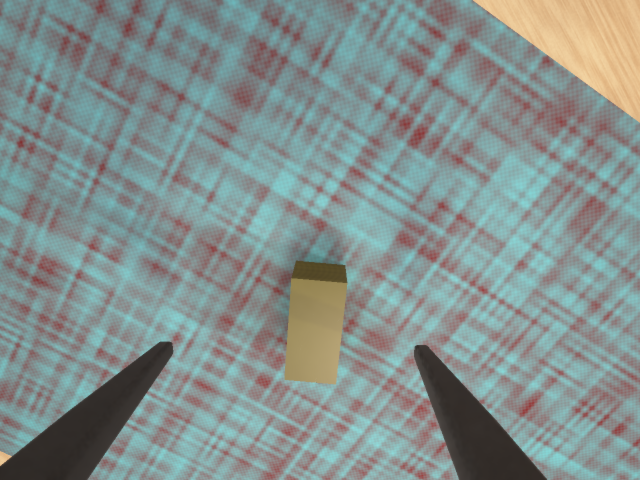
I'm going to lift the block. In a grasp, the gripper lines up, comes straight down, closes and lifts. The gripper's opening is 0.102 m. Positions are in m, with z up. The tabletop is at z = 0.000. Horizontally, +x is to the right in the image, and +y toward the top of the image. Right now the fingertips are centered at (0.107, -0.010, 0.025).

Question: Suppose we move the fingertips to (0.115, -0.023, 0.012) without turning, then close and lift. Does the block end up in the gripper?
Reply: Yes

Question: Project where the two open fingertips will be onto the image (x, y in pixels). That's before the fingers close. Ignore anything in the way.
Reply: (203, 357) and (422, 360)

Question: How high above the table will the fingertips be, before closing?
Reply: 0.012 m

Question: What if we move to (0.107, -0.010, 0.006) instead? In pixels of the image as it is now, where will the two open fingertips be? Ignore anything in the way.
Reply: (188, 325) and (405, 328)

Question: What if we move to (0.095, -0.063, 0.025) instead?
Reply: (157, 448) and (377, 452)
